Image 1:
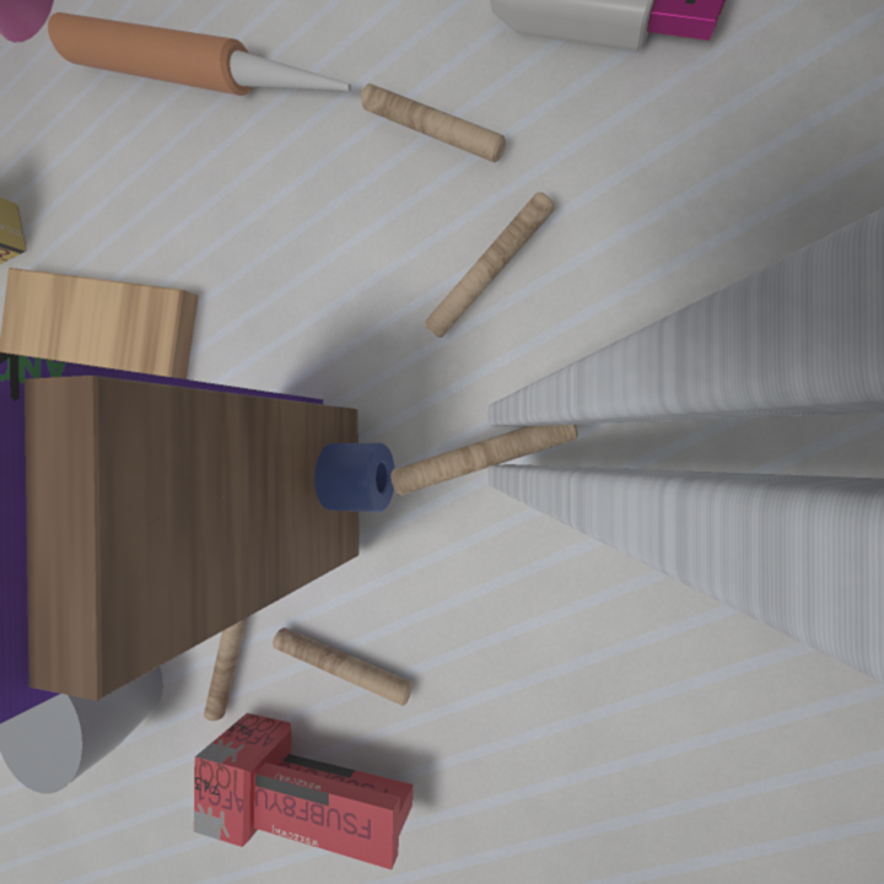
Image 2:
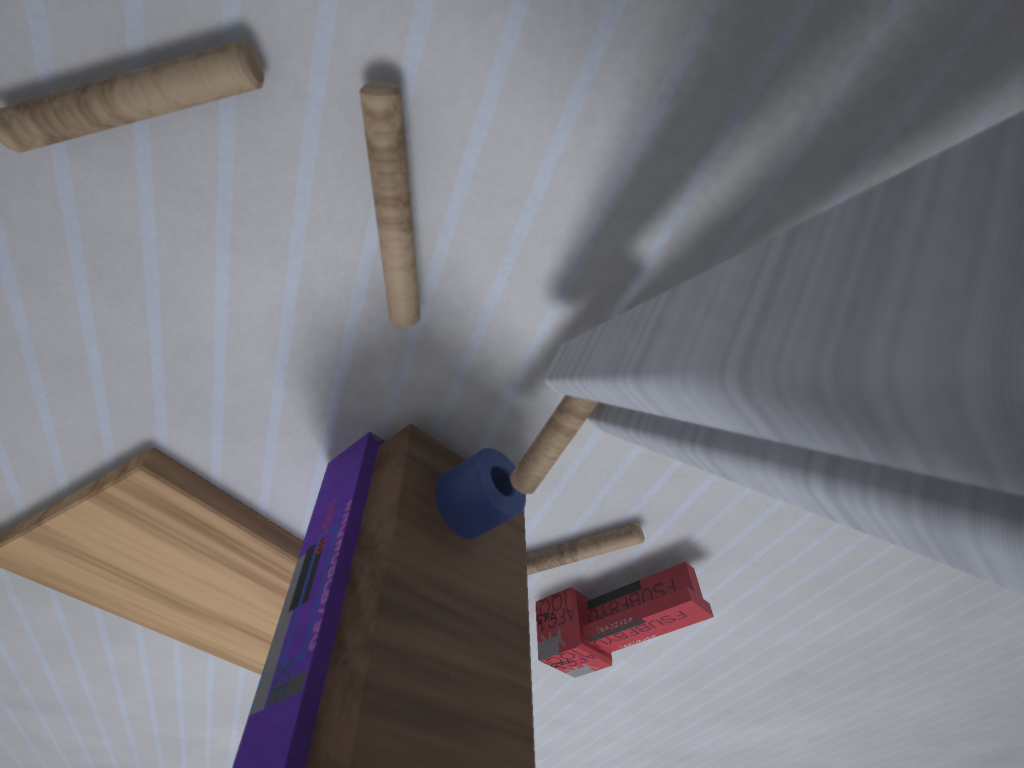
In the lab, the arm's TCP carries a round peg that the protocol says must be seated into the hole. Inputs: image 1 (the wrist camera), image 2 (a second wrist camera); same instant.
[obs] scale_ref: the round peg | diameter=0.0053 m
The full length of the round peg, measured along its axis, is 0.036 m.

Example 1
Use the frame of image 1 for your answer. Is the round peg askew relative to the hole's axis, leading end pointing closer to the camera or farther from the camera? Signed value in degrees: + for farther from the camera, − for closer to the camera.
-10

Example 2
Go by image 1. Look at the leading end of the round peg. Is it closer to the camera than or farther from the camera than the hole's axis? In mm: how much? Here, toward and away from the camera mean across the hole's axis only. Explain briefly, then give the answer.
Image 1: leading end at [394, 483], hole at [382, 477]
Image 2: leading end at [521, 485], hole at [503, 480]
Let g be the gap along the axis, d the offset away from image 1's camera, and s the offset downward in image 1
s ≈ 1.1 mm
In image 1 it looks 2.3 mm out along the axis: 0.92 g + 0.4 d = 2.3
In image 2 it looks 2.5 mm across the axis (down is positive): -0.6 d + 0.8 s = 2.5
Solving: g = 3.7 mm, d = -2.7 mm
So: 2.7 mm closer

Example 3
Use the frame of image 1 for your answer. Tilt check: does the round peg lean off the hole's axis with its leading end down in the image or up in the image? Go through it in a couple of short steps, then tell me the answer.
Leading end at [394, 483]
30 mm back along its center line: [541, 436]
If it were straight, that would be at [550, 487]
The difference has a component of 52.1 px up in the image
At about 5.38 px/mm, that's 52.1 / 5.38 = 9.7 mm
Its back end leans asin(9.7 / 30) = 19° that way, so its leading end points down in the image
So: Down

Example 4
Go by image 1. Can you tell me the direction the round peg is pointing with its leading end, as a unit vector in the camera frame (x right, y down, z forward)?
[-0.95, 0.31, 0.07]

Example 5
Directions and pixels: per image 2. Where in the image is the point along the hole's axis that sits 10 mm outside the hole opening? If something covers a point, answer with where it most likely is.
[543, 456]

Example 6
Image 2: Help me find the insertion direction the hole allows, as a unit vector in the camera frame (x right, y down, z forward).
[-0.74, 0.51, 0.43]

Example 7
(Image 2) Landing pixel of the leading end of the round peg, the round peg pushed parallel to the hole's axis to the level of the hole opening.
[506, 493]

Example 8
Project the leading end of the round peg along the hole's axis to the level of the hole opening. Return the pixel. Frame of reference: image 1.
[377, 482]
